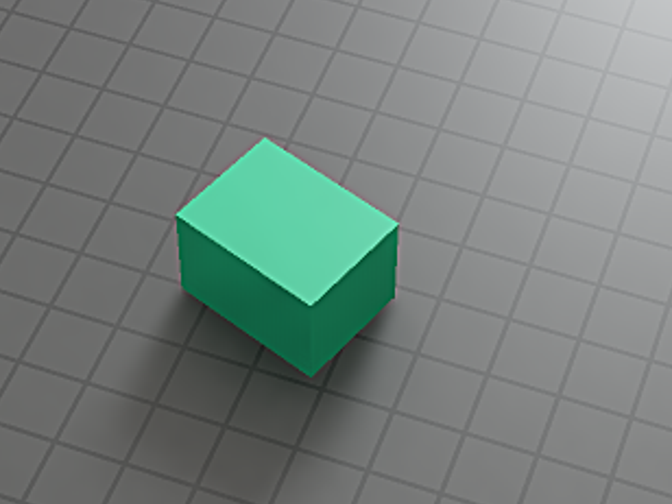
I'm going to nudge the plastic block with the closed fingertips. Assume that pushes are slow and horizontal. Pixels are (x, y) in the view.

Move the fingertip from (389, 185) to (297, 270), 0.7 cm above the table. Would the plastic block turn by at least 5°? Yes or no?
No
